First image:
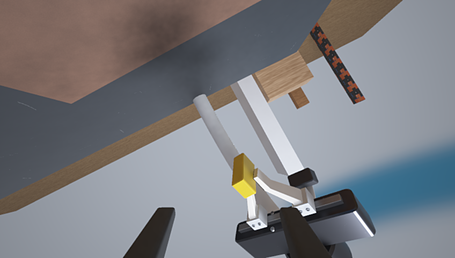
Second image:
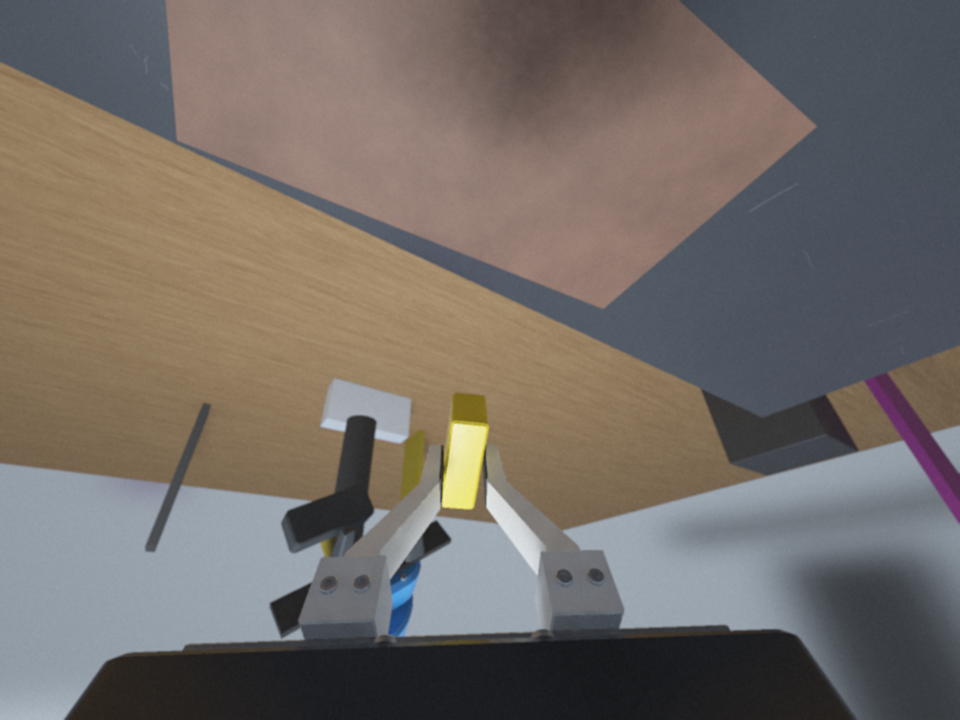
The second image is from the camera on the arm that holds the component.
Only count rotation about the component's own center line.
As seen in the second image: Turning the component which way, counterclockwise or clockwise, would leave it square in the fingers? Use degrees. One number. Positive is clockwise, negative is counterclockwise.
-8
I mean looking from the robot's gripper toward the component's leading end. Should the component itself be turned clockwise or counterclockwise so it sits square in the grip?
Counterclockwise
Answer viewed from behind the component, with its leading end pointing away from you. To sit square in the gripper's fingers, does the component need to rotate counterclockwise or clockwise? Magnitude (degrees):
8 degrees counterclockwise
